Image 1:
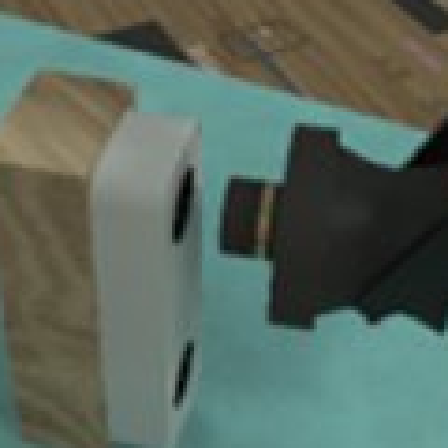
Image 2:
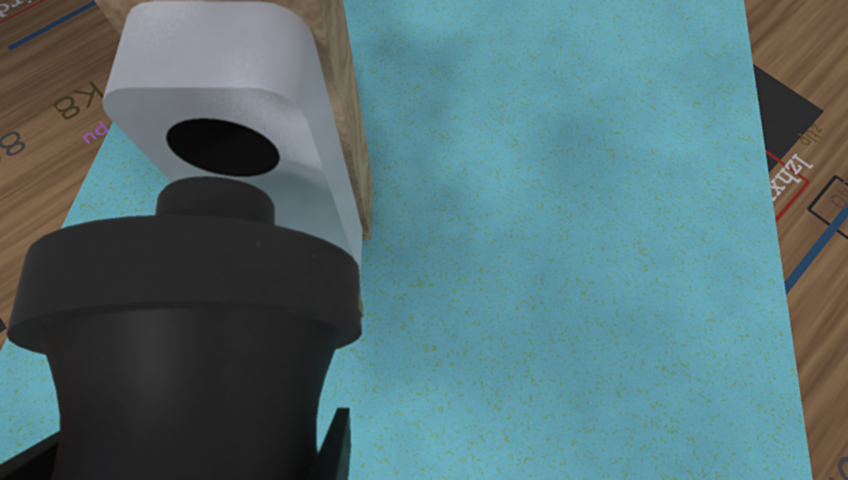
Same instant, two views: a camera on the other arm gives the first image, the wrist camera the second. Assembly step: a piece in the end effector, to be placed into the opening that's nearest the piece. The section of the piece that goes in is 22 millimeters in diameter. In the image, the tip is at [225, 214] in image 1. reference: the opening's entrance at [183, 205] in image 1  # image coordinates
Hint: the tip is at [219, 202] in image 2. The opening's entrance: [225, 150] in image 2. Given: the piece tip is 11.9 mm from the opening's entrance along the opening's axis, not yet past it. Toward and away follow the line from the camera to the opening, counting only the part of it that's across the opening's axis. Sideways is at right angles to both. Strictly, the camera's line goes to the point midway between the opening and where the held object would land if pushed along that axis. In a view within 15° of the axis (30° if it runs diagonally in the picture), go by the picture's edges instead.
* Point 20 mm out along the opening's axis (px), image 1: [253, 218]
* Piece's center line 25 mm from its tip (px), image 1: [314, 227]
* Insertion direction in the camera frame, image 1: [-0.97, -0.17, 0.17]
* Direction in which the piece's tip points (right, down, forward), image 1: [-0.98, -0.13, 0.12]
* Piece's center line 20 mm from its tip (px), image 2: [211, 296]
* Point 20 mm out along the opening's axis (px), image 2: [210, 237]
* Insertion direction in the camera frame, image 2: [-0.02, -0.92, 0.38]
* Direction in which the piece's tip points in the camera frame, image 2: [-0.09, -0.92, 0.37]
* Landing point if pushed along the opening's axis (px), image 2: [227, 152]
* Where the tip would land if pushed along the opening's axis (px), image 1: [183, 206]
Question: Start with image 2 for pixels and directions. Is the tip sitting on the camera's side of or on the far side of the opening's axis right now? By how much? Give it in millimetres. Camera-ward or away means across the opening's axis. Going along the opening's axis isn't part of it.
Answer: 0.4 mm to the far side
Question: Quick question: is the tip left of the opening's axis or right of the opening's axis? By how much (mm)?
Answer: 0.5 mm right
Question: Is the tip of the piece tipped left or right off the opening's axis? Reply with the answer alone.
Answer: Left
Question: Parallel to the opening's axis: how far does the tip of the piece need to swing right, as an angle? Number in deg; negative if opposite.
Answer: 4
